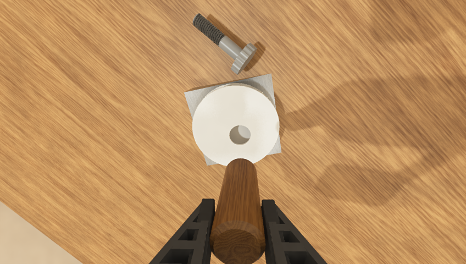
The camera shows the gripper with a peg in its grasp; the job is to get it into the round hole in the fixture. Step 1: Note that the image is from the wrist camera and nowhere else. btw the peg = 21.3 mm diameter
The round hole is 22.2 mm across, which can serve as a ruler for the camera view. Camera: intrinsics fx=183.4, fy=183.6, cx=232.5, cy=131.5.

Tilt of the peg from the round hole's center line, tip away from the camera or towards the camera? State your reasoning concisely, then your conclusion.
If it were straight, the peg would be seen about 35° from end-on
It's seen about 27° from end-on
Its rear end leans 35 - 27 = 8° towards the camera, so its tip points away from the camera
Answer: away

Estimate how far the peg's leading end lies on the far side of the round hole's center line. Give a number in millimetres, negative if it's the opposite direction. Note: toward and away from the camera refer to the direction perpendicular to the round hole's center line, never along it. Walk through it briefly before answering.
Tip at [240, 171], round hole at [240, 135]
Gap along the axis ≈ 67.5 mm
Pushed straight in, it lands at [239, 133]
Its miss has a component of 2.3 px towards the camera
Scale that way ≈ 0.89 px/mm
Offset = 2.3 / 0.89 = 2.6 mm
Answer: -2.6

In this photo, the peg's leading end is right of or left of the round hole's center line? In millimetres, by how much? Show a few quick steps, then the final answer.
Tip at [240, 171], round hole at [240, 135]
Gap along the axis ≈ 67.5 mm
Pushed straight in, it lands at [239, 133]
Its miss has a component of 0.5 px left
Scale that way ≈ 0.97 px/mm
Offset = 0.5 / 0.97 = 0.5 mm
Answer: 0.5 mm left

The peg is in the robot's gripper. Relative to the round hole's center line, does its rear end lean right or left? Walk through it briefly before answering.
Tip at [240, 171]
50 mm back along its center line: [238, 226]
If it were straight, that would be at [243, 238]
The difference has a component of 4.8 px left
At about 2.33 px/mm, that's 4.8 / 2.33 = 2.1 mm
Its rear end leans asin(2.1 / 50) = 2° that way, so its tip points right
Answer: left
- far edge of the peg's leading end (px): [241, 182]
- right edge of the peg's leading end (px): [253, 171]
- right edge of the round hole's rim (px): [250, 134]
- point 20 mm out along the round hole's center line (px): [240, 144]
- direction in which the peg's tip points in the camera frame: [0.07, -0.25, 0.96]
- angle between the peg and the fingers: 10°
